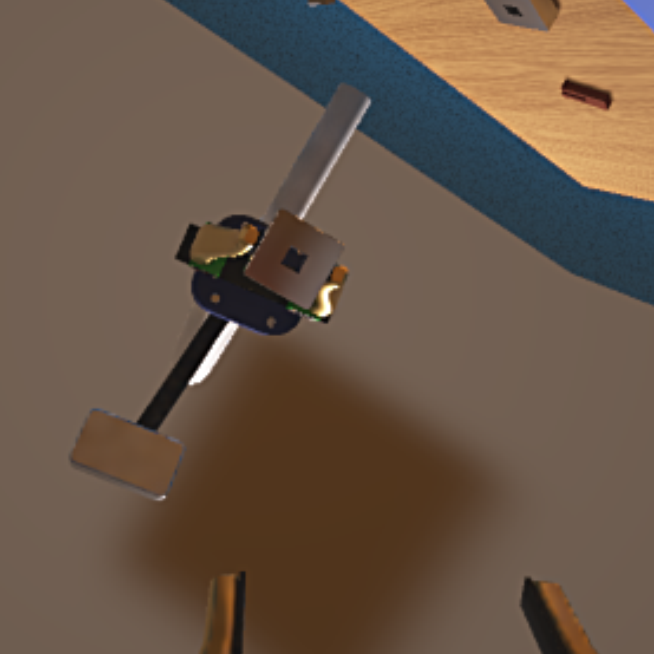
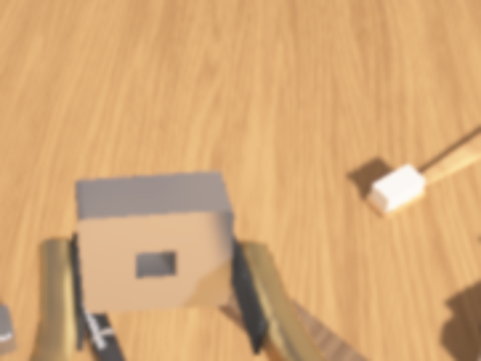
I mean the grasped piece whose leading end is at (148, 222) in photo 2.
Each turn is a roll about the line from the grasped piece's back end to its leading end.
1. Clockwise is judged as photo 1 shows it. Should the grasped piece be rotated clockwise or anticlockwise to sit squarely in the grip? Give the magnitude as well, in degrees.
6.0° anticlockwise
